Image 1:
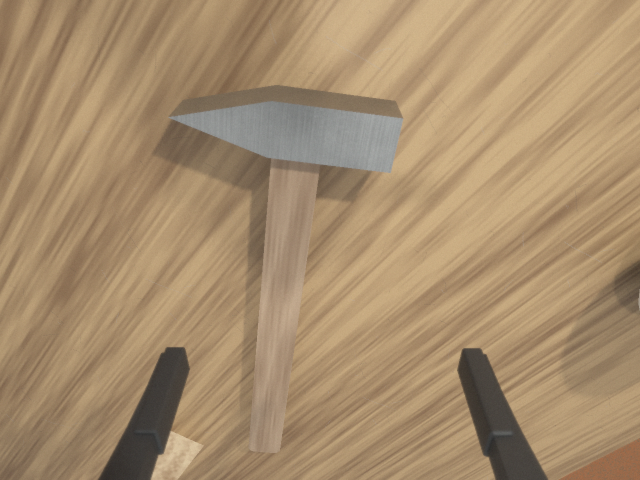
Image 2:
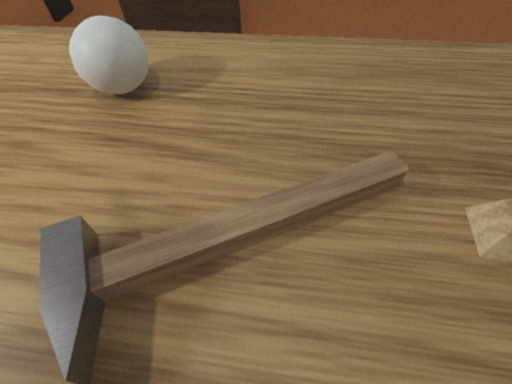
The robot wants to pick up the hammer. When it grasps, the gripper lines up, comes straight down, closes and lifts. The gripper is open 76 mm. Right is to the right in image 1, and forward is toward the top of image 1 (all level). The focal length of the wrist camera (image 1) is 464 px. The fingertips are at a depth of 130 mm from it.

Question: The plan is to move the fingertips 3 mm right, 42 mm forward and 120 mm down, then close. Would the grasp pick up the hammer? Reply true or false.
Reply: false
